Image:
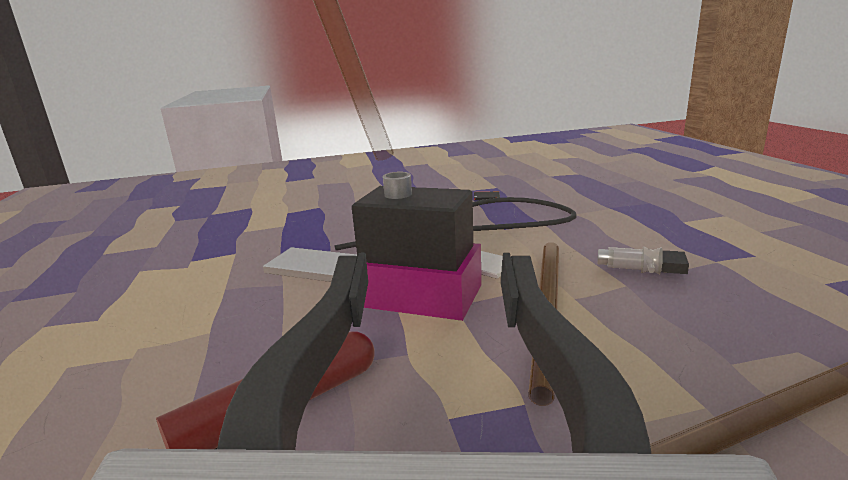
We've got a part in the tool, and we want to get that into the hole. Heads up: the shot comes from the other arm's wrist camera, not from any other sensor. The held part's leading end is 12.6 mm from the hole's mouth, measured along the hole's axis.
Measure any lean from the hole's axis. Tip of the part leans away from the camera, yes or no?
Yes
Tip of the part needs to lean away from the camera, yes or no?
No
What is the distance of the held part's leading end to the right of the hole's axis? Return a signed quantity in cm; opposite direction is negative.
-0.5
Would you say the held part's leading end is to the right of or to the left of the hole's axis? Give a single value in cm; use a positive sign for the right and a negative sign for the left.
-0.5
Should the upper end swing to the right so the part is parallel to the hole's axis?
Yes
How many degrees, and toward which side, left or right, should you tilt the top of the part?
15 degrees, right
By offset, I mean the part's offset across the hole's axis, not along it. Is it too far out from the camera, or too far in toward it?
Too far in toward the camera, 7 mm.
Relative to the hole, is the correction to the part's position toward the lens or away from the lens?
Away from the lens
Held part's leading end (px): [384, 155]
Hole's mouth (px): [396, 175]
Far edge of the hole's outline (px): [396, 172]
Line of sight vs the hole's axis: 75°
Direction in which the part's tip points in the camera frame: [0.30, 0.80, 0.53]
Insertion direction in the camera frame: [0.06, 0.92, 0.38]
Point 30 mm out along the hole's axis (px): [392, 119]
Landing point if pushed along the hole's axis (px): [386, 179]
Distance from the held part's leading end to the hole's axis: 0.9 cm
